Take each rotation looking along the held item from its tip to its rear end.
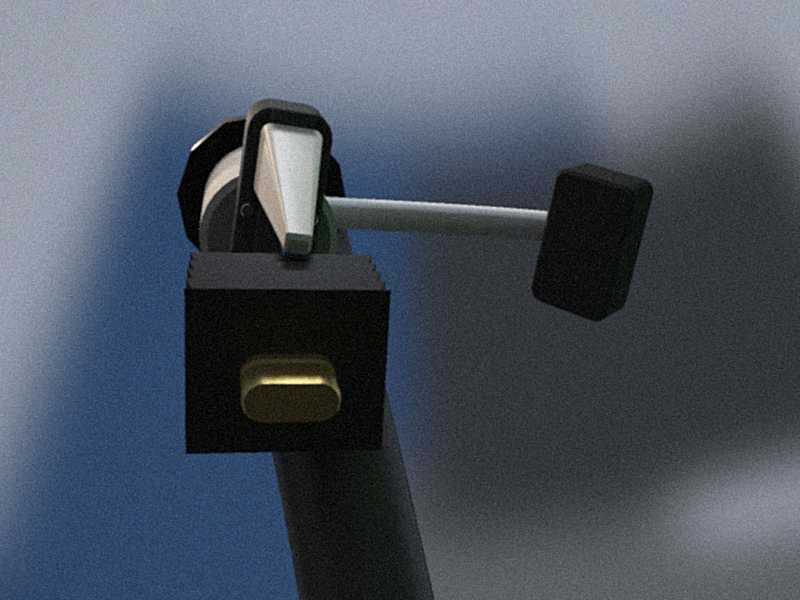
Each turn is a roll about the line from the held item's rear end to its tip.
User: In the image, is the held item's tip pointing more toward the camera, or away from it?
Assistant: Toward
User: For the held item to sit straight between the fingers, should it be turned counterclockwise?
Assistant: No
